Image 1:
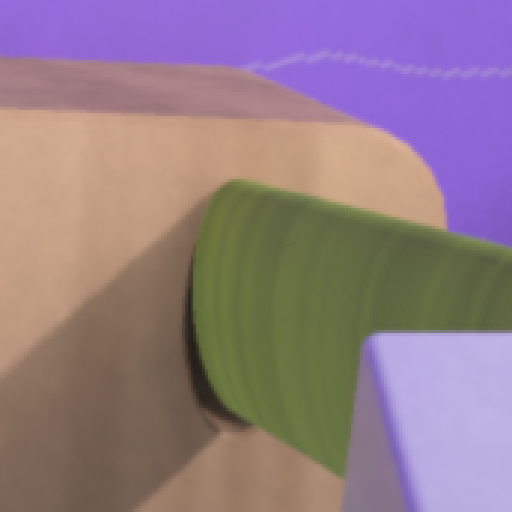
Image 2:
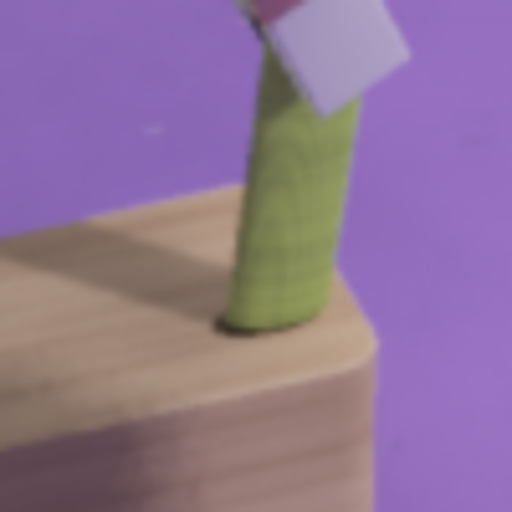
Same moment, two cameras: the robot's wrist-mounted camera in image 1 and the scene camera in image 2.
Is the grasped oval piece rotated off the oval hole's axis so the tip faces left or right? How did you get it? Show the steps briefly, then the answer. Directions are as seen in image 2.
Tip at (276, 308)
30 mm back along its center line: (301, 146)
If it were straight, that would be at (276, 139)
The difference has a component of 24.2 px right
At about 7.02 px/mm, that's 24.2 / 7.02 = 3.4 mm
Its rear end leans asin(3.4 / 30) = 7° that way, so its tip points left
Answer: left
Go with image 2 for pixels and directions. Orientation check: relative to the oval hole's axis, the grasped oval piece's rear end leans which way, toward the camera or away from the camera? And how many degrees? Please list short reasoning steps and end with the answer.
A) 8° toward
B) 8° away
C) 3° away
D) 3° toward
Tip at (276, 308)
30 mm back along its center line: (301, 146)
If it were straight, that would be at (276, 139)
The difference has a component of 5.7 px toward the camera
At about 4.19 px/mm, that's 5.7 / 4.19 = 1.4 mm
Its rear end leans asin(1.4 / 30) = 3° that way, so its tip points away from the camera
Answer: D
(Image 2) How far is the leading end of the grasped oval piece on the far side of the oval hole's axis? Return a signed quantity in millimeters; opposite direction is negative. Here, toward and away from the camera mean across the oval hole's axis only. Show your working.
Image 2: tip at (276, 308), oval hole at (266, 316)
Image 1: tip at (242, 295), oval hole at (239, 316)
Let g be the gap along the axis, d the offset away from image 2's camera, and s the offset to the right in image 2
s ≈ 1.6 mm
In image 2 it looks 1.1 mm out along the axis: 0.79 g + 0.61 d = 1.1
In image 1 it looks -0.8 mm out along the axis: 0.36 g - 0.87 d - 0.34 s = -0.8
Solving: g = 0.9 mm, d = 0.7 mm
Answer: 0.7
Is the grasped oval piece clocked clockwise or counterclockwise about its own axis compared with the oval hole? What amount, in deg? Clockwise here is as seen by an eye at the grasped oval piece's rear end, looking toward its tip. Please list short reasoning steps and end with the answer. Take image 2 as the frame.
Across its tip, its midline runs from (226, 318) to (326, 299)
Matched to the oval hole, that would run from (225, 316) to (327, 301)
So it's rolled about 3° counterclockwise
Answer: 3° counterclockwise
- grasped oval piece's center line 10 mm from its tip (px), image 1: (297, 319)
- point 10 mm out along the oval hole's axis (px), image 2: (266, 261)
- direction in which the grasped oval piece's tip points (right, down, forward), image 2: [-0.08, 0.63, 0.78]
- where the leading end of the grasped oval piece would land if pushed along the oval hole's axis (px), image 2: (276, 313)
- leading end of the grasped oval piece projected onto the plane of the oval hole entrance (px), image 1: (238, 292)
